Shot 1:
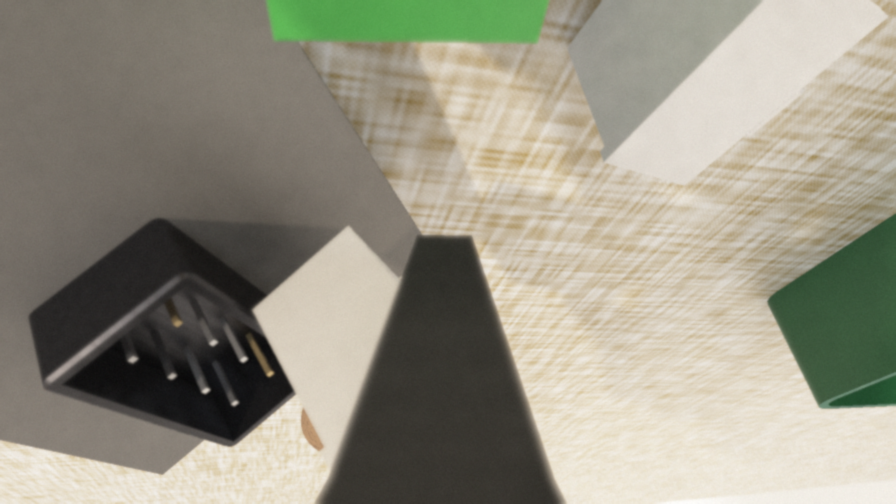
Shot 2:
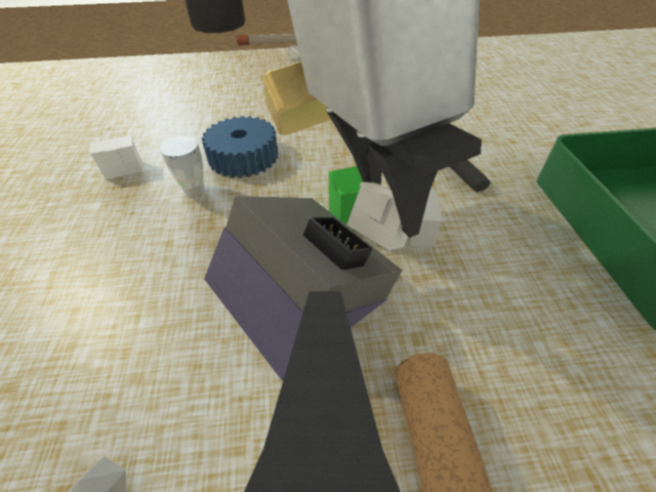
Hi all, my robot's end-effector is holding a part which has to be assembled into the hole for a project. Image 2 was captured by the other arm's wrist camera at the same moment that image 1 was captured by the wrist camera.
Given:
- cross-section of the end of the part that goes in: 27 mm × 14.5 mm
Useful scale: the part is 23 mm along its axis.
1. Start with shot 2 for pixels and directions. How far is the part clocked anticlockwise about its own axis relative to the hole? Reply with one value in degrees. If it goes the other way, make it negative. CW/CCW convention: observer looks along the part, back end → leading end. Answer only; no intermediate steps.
3
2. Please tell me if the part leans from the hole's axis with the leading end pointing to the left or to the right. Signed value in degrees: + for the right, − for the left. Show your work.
Leading end at (374, 236)
20 mm back along its center line: (389, 200)
If it were straight, that would be at (392, 202)
The difference has a component of 3.5 px to the left
At about 2.07 px/mm, that's 3.5 / 2.07 = 1.7 mm
Its back end leans asin(1.7 / 20) = 5° that way, so its leading end points to the right
Answer: 5
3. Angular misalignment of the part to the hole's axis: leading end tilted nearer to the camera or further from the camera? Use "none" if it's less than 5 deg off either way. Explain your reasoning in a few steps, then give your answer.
Leading end at (374, 236)
20 mm back along its center line: (389, 200)
If it were straight, that would be at (392, 202)
The difference has a component of 0.6 px further from the camera
At about 0.55 px/mm, that's 0.6 / 0.55 = 1.1 mm
Its back end leans asin(1.1 / 20) = 3° that way, so its leading end points nearer to the camera
Answer: none
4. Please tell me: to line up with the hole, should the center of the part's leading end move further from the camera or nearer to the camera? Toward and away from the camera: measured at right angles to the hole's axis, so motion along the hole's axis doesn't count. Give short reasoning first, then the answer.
Shot 2: leading end at (374, 236), hole at (341, 232)
Shot 1: leading end at (359, 316), hole at (213, 376)
Let g be the gap along the axis, d the offset away from shot 2's camera, and s the offset to the right in shot 2
s ≈ 15.7 mm
In shot 2 it looks 5.3 mm out along the axis: 0.92 g + 0.38 d - 0.02 s = 5.3
In shot 1 it looks 1.1 mm out along the axis: 0.8 g - 0.5 d + 0.34 s = 1.1
Solving: g = 1.6 mm, d = 11.0 mm
Answer: nearer
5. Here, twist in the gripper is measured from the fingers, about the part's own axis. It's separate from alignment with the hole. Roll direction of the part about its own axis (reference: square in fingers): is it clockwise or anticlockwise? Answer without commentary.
anticlockwise
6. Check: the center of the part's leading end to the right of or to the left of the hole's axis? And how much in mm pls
right, 15.7 mm
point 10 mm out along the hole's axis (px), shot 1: (243, 441)
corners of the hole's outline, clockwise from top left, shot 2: (312, 218), (333, 217), (370, 247), (350, 250)
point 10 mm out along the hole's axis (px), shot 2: (349, 214)
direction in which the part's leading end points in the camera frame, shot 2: [-0.31, 0.88, 0.37]
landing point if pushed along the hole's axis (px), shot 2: (373, 239)
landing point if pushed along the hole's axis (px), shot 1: (354, 308)
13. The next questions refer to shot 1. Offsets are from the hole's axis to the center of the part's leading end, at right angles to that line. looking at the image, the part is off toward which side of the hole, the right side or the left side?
the right side
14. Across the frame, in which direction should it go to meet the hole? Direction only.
left
